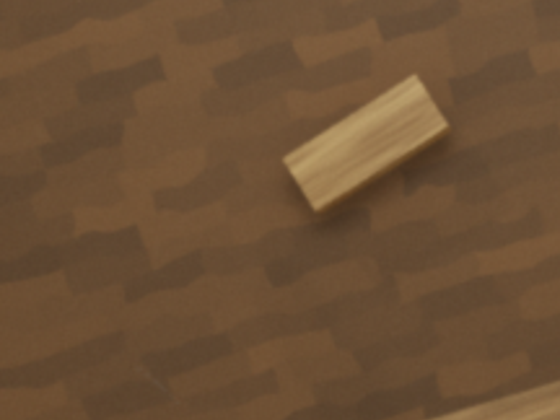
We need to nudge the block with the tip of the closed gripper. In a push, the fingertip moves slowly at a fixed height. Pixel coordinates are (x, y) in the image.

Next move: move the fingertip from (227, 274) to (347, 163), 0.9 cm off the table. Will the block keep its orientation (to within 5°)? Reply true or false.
true
